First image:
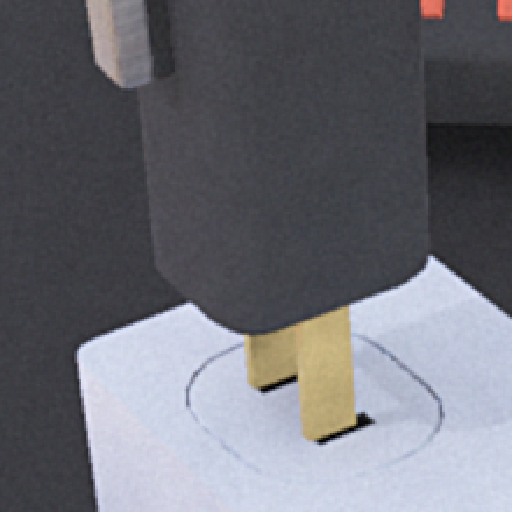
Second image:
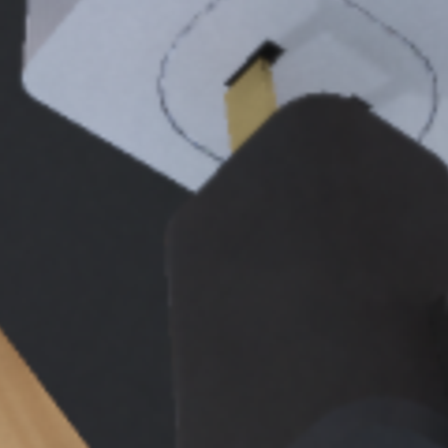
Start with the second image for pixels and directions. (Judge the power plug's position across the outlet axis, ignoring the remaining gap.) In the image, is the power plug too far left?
Yes

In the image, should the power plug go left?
No

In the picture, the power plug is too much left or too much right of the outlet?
Too much left

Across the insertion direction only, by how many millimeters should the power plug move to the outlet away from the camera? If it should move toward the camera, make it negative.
-1 mm
